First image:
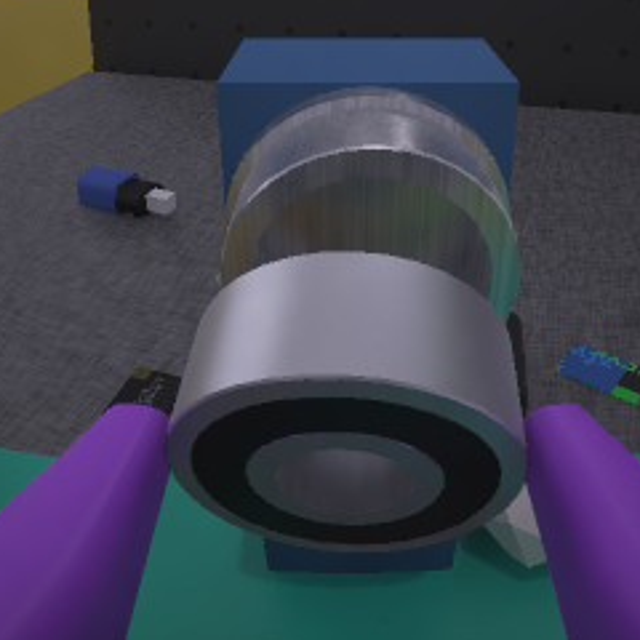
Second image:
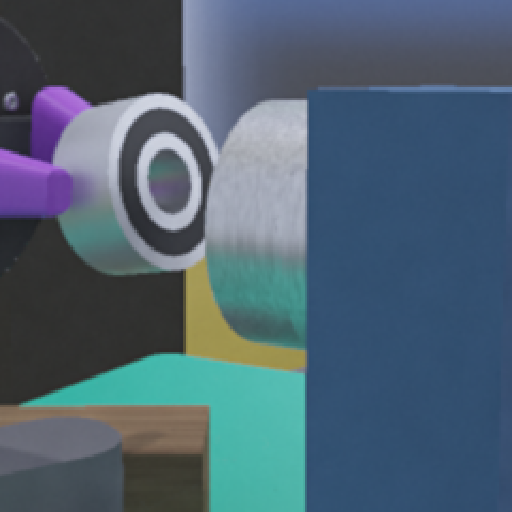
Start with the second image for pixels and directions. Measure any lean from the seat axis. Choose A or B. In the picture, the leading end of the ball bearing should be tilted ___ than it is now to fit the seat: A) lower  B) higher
A
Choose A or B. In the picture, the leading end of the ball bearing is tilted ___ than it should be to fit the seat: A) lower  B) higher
B
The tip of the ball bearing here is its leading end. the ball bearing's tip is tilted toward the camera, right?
yes
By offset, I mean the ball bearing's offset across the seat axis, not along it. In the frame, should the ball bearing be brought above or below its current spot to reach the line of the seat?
Below
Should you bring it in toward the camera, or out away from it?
In toward the camera
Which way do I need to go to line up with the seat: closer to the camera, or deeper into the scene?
Closer to the camera.
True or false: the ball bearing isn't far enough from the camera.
False
